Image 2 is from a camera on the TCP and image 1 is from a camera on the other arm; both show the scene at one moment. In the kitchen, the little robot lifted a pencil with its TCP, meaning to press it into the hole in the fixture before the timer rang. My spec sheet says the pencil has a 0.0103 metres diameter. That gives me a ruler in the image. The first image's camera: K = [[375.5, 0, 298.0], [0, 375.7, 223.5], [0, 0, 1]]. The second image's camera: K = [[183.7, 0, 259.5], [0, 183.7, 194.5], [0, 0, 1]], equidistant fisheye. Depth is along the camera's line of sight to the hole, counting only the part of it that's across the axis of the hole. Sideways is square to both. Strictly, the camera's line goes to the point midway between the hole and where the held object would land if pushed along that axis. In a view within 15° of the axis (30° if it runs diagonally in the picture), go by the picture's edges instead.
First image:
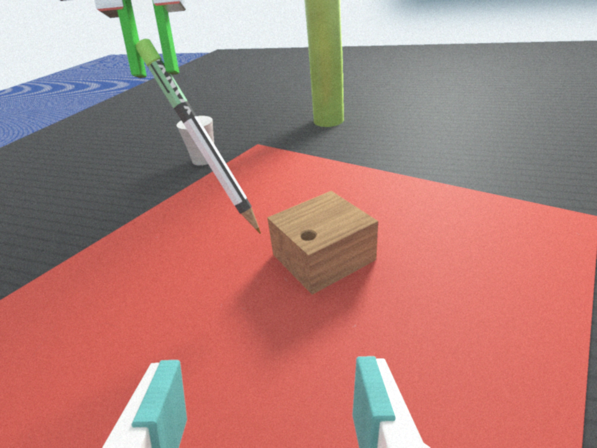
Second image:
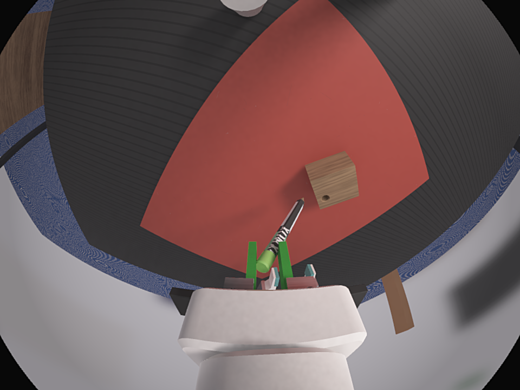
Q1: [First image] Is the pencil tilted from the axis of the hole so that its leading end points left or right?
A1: Right
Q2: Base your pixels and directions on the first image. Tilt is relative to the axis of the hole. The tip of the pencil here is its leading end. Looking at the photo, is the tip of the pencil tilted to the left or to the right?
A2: To the right.
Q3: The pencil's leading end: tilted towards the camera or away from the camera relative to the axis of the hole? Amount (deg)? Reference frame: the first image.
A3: Towards, 22°
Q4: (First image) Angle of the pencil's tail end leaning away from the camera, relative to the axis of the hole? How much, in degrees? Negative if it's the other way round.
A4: 22
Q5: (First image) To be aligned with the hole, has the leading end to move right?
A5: Yes
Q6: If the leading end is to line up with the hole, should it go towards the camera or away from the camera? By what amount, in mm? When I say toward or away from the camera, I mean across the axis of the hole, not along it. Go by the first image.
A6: Towards, 4.4 mm
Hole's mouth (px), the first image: (308, 235)
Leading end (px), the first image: (260, 233)
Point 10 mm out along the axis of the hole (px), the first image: (307, 223)
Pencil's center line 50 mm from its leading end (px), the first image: (222, 171)
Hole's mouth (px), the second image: (325, 198)
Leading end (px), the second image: (303, 197)
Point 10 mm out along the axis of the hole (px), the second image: (327, 203)
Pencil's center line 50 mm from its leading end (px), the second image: (294, 212)
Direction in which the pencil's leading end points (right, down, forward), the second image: [0.39, -0.31, 0.87]
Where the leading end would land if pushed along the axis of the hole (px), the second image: (302, 195)
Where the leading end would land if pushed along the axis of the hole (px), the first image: (261, 237)
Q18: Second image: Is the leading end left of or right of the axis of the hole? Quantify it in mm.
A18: Left, 28.3 mm
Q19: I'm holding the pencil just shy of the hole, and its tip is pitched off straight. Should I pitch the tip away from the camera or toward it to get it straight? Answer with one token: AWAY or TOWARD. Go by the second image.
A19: TOWARD
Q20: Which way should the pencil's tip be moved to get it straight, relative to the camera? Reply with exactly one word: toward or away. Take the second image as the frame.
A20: toward
